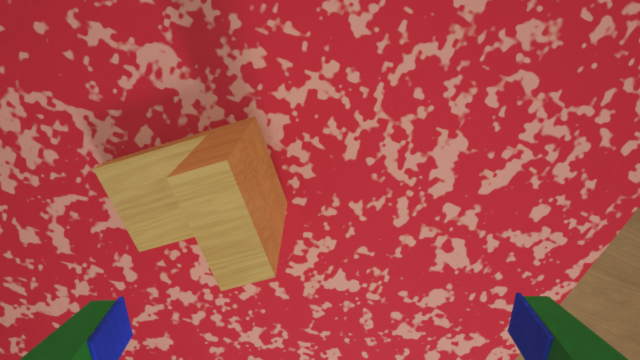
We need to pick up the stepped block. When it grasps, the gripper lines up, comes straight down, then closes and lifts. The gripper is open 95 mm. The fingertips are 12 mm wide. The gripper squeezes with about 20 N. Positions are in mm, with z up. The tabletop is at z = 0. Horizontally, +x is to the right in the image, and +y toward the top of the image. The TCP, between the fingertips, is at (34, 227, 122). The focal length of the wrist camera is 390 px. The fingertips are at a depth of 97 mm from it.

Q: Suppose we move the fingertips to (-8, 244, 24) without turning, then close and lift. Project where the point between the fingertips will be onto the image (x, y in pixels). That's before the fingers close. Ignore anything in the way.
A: (229, 137)

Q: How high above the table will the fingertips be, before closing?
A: 24 mm

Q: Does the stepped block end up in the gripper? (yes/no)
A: yes

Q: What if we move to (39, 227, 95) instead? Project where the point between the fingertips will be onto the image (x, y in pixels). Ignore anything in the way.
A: (336, 254)

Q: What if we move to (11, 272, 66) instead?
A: (251, 92)

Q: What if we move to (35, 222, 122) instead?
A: (325, 329)

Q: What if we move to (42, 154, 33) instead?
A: (333, 306)
